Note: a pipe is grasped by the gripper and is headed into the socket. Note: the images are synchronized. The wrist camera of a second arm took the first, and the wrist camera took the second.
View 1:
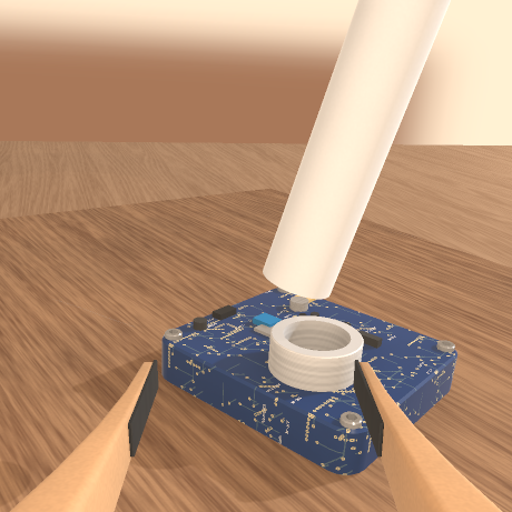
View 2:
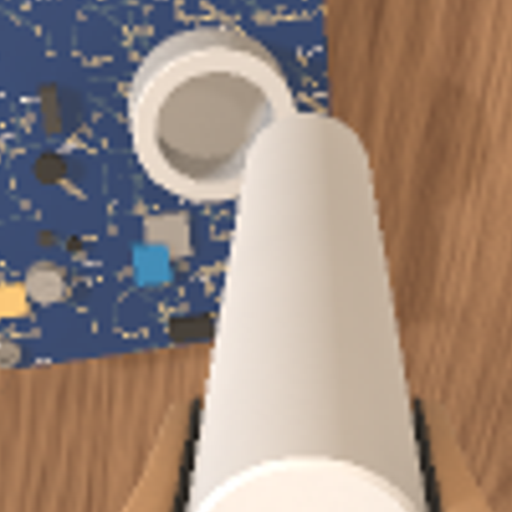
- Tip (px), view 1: [296, 281]
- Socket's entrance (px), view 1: [316, 334]
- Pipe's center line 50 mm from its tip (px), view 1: [357, 122]
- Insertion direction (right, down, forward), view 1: [-0.06, 0.92, 0.39]
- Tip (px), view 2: [307, 173]
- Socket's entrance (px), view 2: [215, 128]
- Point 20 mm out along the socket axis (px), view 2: [228, 172]
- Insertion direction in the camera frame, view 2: [-0.18, -0.48, 0.86]
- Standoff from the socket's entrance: 22.7 mm
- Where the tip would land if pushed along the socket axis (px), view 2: [286, 123]
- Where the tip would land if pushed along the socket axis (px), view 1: [290, 346]
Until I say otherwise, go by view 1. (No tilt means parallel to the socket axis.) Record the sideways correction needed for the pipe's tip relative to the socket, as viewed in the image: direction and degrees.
Right, 15°
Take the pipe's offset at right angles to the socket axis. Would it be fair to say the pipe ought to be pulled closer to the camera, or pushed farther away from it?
pushed
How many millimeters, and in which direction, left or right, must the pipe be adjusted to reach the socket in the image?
8.2 mm, right
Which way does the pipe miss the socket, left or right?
left
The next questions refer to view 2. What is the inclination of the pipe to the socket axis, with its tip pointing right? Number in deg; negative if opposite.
6
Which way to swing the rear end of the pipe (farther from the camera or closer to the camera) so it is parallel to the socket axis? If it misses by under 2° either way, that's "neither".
Farther
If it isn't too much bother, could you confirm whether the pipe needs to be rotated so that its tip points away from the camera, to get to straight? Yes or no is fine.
No
